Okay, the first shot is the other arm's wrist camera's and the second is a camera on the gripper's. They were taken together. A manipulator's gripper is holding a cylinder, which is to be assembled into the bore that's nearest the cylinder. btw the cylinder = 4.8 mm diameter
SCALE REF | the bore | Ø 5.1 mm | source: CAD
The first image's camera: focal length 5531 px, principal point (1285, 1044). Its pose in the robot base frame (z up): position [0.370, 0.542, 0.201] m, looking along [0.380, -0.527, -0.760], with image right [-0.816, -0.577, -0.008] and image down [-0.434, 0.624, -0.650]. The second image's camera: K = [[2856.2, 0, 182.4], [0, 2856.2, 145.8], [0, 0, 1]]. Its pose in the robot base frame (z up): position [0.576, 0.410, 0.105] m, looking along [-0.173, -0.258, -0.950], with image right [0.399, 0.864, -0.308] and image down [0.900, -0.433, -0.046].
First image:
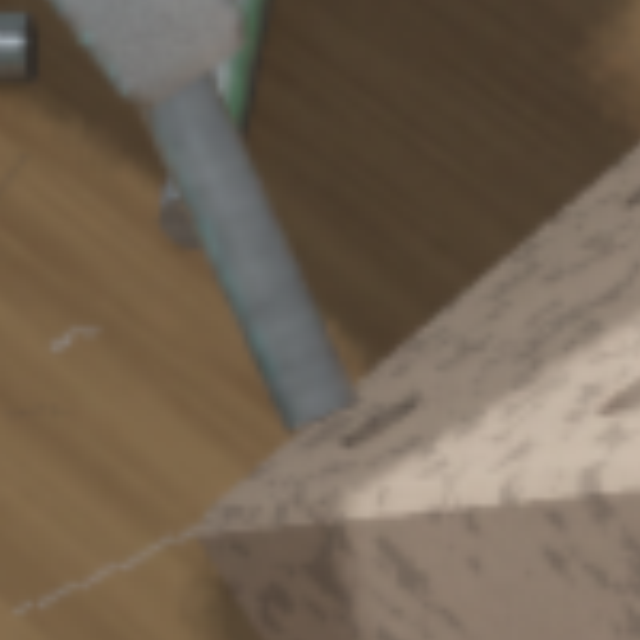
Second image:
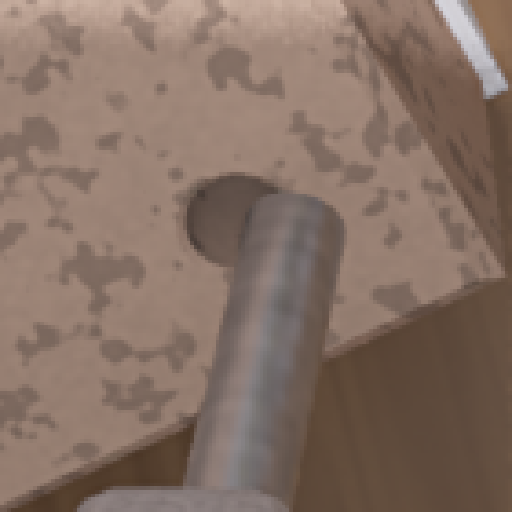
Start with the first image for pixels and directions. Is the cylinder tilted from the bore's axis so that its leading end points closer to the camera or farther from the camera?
Closer
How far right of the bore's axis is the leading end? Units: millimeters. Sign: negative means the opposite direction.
-2.8
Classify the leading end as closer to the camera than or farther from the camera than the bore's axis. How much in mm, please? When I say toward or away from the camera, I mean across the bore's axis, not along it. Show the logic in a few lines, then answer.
The first image: leading end at (322, 417), bore at (378, 419)
The second image: leading end at (295, 228), bore at (237, 226)
Let g be the gap along the axis, d the offset away from the first image's camera, and s the offset to the right in the first image
s ≈ -2.8 mm
In the first image it looks 1.8 mm out along the axis: 0.96 g + 0.26 d = 1.8
In the second image it looks 0.0 mm out along the axis: 0.48 g + 0.88 d + 0.03 s = 0.0
Solving: g = 2.2 mm, d = -1.1 mm
Answer: Closer, 1.1 mm
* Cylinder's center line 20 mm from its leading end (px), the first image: (181, 105)
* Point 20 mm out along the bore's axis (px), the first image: (200, 135)
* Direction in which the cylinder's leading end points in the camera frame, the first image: [0.39, 0.91, 0.13]
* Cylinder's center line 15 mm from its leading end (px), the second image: (242, 472)
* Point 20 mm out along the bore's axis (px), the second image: (226, 454)
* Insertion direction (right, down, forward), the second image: [0.04, -0.45, 0.89]
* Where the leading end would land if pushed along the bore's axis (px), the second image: (296, 207)
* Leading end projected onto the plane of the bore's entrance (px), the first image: (341, 447)
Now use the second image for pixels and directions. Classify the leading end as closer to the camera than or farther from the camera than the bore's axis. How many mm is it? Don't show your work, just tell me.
Closer, 1.2 mm
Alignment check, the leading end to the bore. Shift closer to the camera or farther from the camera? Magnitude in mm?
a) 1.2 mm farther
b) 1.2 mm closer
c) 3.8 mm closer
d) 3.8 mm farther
a
